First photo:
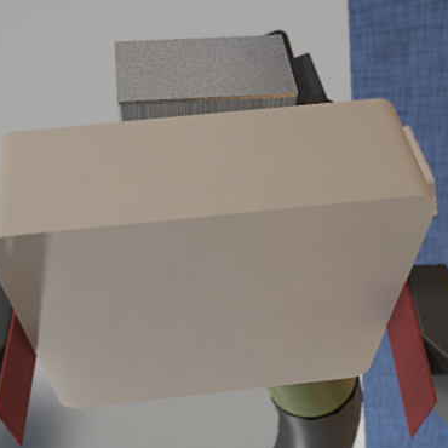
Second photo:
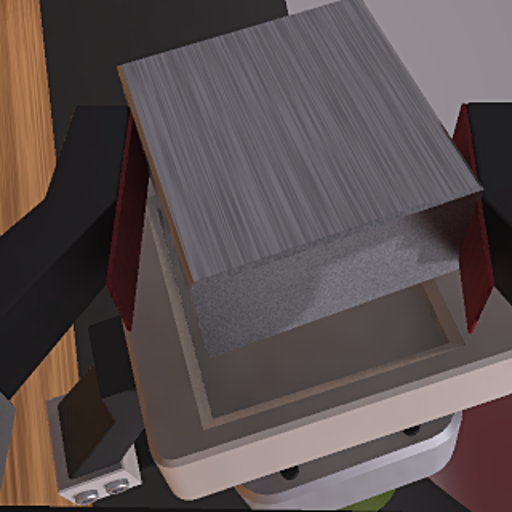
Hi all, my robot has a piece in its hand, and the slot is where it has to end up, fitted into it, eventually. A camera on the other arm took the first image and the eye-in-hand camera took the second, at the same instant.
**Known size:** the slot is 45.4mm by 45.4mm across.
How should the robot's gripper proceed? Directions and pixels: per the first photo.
Turn the piece 3° clockwise, as seen from its back end. Then guide it straight in.

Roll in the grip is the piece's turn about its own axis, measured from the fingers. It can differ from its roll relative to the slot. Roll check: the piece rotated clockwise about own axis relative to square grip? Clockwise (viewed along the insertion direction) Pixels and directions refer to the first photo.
no

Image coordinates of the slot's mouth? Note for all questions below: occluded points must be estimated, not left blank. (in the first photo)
(215, 235)

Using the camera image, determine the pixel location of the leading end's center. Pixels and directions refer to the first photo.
(206, 164)

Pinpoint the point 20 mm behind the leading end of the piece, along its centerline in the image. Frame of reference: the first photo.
(198, 112)

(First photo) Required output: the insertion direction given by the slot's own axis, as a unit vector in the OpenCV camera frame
[0.11, 0.81, -0.57]

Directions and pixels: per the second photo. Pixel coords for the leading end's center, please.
(290, 206)

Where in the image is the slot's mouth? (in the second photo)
(293, 266)

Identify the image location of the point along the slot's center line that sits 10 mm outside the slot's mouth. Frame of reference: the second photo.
(293, 242)

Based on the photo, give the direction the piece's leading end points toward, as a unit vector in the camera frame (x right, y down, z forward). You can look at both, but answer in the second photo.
[0.06, 0.61, 0.79]

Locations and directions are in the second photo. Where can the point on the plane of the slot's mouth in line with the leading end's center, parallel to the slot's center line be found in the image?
(292, 271)

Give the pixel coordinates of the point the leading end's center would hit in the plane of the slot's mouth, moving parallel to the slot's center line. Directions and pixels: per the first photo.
(218, 238)
